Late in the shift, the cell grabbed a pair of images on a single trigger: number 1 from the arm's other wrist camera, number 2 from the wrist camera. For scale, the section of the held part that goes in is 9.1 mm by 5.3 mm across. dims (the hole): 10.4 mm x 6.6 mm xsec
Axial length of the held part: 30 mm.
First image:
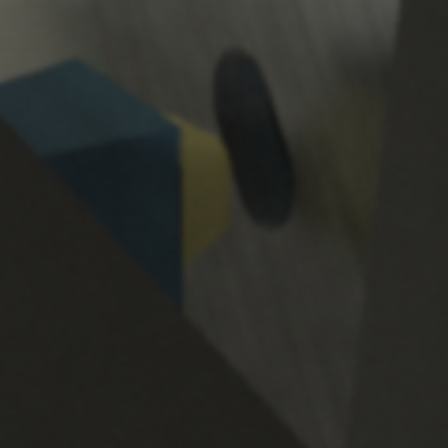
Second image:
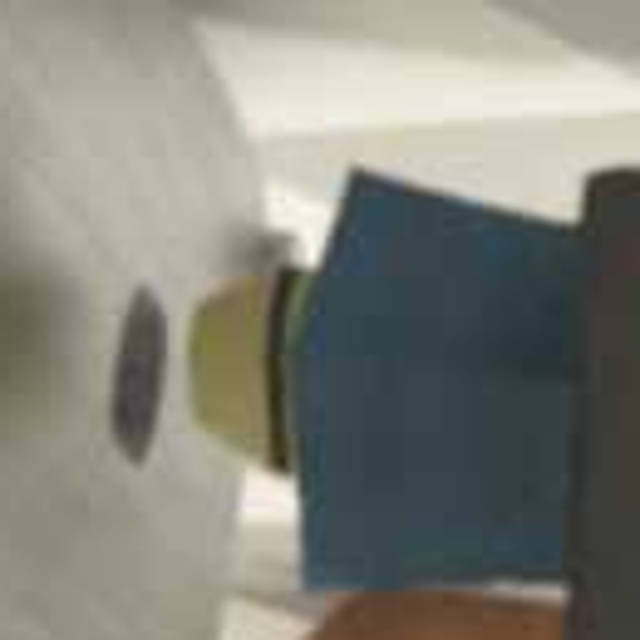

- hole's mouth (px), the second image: (140, 374)
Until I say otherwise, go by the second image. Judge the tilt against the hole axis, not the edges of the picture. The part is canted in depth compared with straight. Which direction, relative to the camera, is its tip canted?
Away from the camera
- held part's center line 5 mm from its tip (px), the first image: (132, 195)
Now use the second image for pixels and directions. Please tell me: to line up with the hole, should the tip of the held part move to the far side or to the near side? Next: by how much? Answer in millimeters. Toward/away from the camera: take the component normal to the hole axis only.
far side, 2.1 mm
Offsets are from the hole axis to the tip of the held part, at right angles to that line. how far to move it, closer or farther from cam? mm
farther, 2.1 mm
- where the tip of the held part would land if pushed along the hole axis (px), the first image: (260, 178)
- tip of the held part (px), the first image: (215, 183)
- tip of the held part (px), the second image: (198, 360)
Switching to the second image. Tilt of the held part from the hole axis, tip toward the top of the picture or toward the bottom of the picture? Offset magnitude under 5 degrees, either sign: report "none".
none
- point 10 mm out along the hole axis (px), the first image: (86, 153)
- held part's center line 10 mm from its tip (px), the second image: (442, 388)
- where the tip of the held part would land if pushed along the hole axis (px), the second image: (133, 351)
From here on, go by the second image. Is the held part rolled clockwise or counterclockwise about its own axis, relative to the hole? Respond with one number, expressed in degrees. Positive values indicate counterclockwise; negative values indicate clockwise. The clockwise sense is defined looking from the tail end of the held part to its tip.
-39
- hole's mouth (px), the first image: (252, 138)
